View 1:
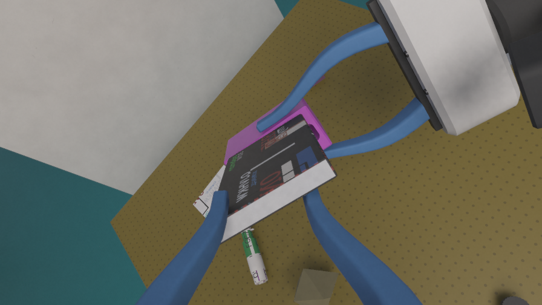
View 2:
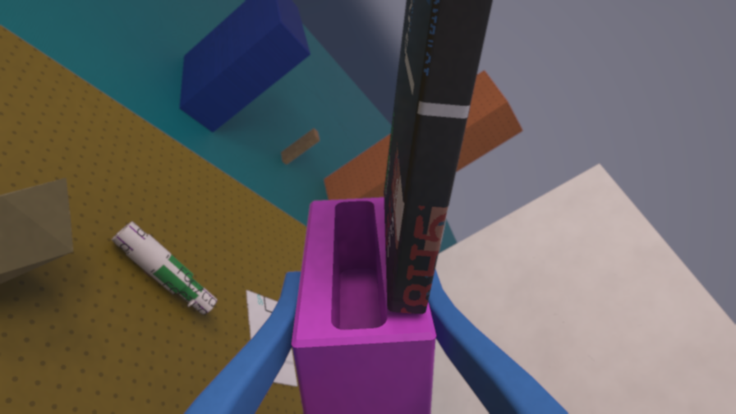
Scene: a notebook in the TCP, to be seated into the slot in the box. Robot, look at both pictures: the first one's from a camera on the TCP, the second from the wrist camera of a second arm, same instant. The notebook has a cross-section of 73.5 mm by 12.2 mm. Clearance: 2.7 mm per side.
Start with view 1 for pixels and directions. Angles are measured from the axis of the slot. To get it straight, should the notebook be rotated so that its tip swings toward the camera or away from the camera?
Toward the camera
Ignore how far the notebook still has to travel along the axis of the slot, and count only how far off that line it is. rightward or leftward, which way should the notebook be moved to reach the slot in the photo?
rightward
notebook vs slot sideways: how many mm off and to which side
7.7 mm, left
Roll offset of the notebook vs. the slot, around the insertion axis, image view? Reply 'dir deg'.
cw 3
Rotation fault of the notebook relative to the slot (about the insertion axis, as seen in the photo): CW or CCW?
CW
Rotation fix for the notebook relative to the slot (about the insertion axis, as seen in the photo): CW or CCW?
CCW
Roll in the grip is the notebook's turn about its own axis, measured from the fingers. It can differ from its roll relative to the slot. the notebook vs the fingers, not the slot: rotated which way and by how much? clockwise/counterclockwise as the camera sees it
counterclockwise, 30°
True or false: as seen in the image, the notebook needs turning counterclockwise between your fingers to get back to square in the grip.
False
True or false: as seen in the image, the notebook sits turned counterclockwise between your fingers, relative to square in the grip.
True
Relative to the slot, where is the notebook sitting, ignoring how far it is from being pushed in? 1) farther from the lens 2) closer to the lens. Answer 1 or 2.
2
